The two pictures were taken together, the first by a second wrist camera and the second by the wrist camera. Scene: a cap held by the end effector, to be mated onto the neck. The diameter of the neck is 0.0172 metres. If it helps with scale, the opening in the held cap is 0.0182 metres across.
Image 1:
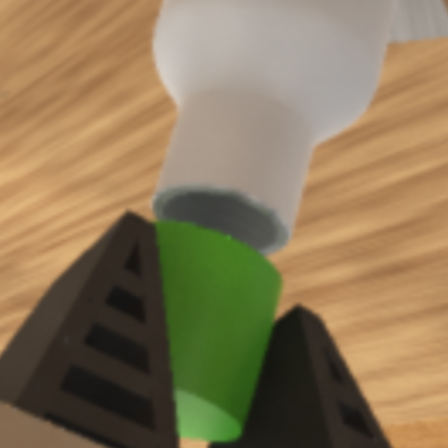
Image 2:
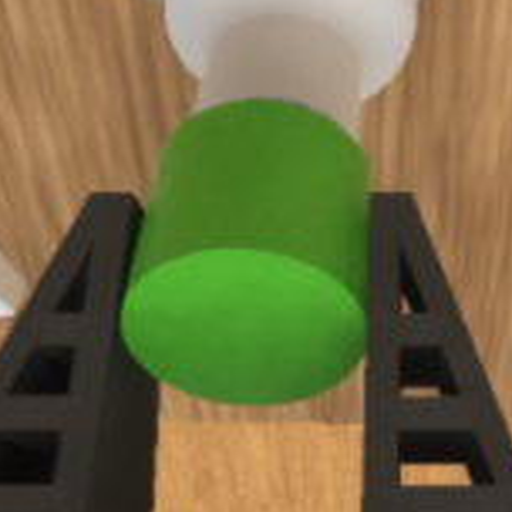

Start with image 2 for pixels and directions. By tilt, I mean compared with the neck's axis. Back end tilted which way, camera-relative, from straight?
Toward the camera.
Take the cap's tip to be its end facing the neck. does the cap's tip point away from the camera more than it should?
yes
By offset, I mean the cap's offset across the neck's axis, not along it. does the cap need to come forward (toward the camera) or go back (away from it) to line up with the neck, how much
back, 2.2 mm
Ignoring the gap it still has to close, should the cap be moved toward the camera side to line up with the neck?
No
